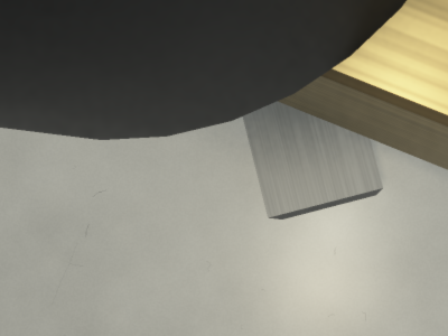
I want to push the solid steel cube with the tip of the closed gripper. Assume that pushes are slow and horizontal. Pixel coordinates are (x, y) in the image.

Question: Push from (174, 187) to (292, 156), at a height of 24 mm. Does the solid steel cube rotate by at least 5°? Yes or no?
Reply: No
